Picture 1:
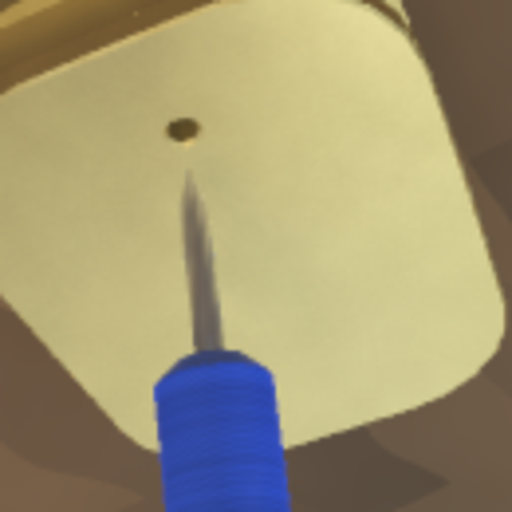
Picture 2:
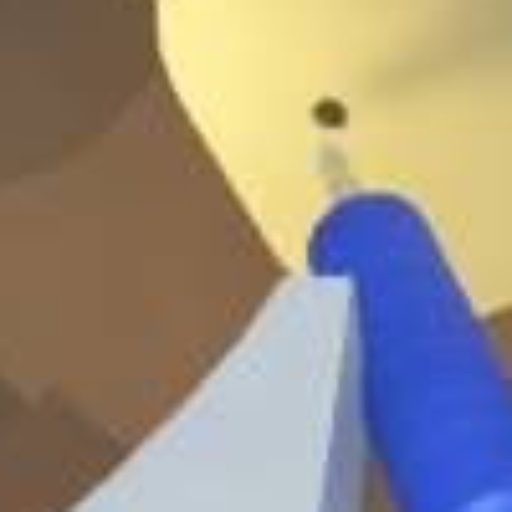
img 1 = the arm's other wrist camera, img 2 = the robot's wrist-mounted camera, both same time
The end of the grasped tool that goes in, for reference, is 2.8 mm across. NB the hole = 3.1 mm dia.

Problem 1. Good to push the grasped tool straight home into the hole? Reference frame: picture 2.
Not yet. Tilt the grasped tool's back end 16° to the left and 5° away from the viewer, pivoting on its tip. Then slide it straight in.

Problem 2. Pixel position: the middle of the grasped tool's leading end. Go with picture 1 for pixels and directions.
[188, 170]

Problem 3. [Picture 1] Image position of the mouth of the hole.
[183, 133]

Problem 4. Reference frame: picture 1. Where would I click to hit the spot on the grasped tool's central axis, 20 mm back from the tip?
[211, 365]

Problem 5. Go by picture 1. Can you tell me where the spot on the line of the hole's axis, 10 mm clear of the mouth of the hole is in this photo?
[195, 203]

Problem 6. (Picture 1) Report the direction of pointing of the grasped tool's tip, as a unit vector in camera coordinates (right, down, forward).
[-0.09, -0.96, 0.26]

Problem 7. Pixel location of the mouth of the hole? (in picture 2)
[329, 116]

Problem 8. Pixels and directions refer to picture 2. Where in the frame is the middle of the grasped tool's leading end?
[323, 141]

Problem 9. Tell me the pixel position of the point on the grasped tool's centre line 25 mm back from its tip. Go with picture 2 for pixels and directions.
[377, 267]

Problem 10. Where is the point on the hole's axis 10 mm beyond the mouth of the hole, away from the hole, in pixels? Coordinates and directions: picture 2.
[317, 162]

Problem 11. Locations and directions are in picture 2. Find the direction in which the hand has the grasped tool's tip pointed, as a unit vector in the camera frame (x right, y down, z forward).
[-0.29, -0.48, 0.83]

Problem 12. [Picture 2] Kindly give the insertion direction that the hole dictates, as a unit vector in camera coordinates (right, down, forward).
[0.00, -0.50, 0.86]

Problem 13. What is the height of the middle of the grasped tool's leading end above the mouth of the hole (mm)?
5.4 mm

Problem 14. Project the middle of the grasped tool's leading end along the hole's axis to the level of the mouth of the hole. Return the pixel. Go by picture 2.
[329, 117]

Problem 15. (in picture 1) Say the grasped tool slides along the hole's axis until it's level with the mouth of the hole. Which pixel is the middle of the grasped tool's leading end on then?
[182, 133]

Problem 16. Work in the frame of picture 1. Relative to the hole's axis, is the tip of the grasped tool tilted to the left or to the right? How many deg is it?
Right, 2°

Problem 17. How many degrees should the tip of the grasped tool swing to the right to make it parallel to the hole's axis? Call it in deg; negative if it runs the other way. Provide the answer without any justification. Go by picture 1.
-2
